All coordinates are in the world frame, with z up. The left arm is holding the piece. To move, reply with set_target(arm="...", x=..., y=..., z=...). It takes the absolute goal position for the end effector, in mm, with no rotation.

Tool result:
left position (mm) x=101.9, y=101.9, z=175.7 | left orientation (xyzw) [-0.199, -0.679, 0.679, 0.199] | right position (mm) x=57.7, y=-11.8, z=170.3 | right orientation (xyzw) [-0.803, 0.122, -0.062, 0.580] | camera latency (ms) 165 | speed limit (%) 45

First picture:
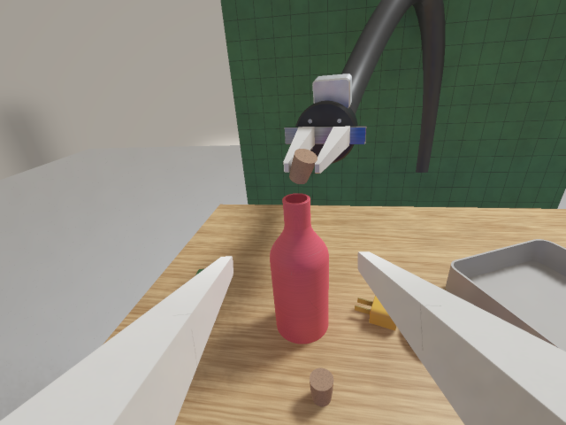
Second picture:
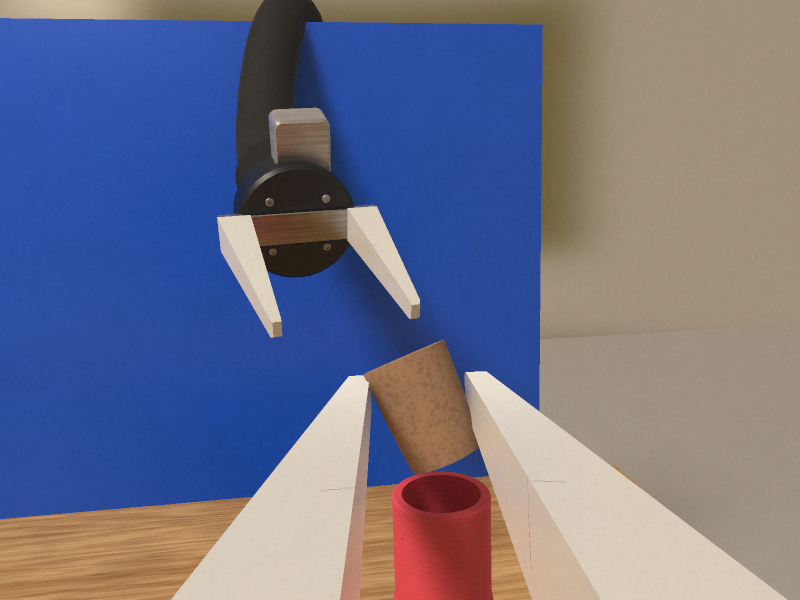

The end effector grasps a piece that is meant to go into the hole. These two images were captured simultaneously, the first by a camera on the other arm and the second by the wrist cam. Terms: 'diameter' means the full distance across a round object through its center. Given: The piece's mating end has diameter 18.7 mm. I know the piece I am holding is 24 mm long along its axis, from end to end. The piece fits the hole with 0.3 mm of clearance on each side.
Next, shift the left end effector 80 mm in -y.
set_target(arm="left", x=101.9, y=21.9, z=175.7)
